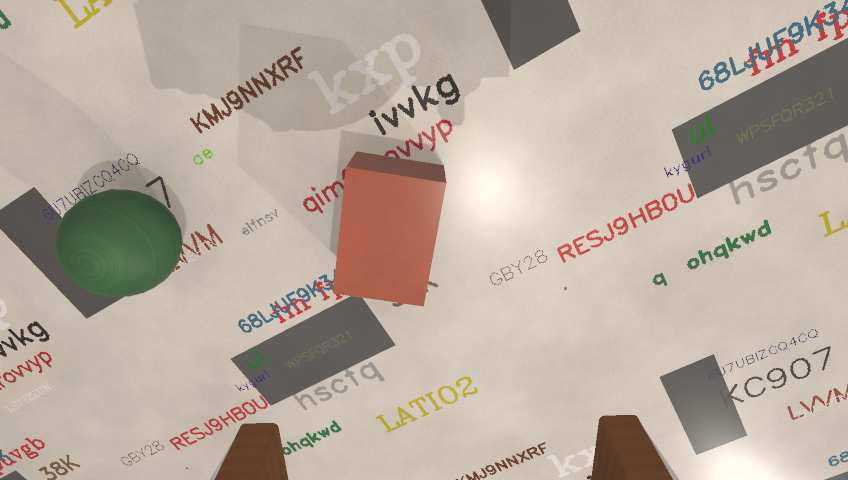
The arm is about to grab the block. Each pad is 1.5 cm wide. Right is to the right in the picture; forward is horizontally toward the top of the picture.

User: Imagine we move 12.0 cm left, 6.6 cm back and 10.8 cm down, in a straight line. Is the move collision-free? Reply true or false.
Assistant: true

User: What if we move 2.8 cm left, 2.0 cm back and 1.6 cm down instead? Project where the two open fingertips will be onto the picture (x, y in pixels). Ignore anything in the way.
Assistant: (191, 468) and (432, 463)

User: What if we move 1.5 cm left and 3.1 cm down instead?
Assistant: (256, 356) and (485, 350)

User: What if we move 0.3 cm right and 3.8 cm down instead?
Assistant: (340, 339) and (557, 333)

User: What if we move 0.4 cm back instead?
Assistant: (288, 476) and (590, 469)

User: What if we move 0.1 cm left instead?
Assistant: (279, 460) and (586, 454)
